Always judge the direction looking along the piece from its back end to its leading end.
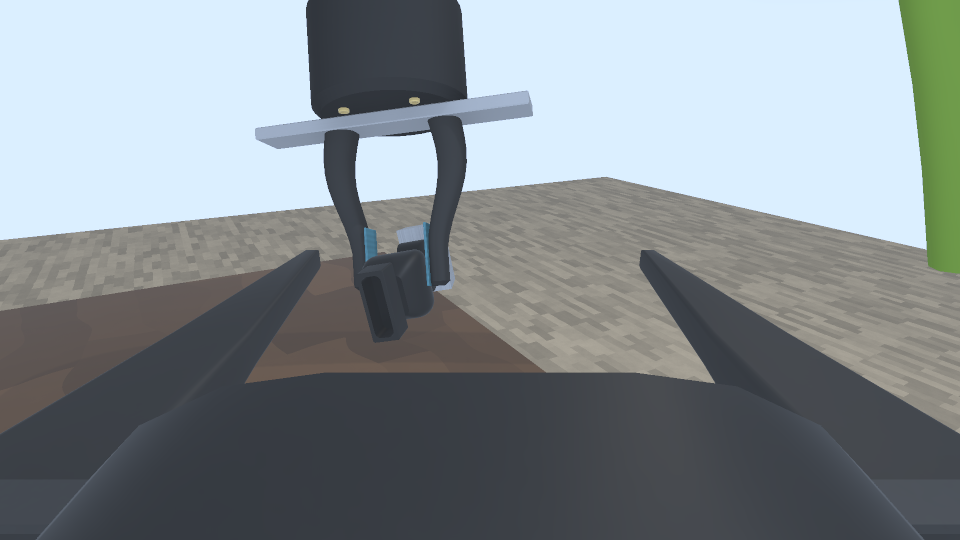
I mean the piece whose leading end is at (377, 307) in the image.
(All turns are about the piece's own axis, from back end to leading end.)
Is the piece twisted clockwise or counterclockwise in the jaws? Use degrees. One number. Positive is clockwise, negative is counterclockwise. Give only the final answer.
4
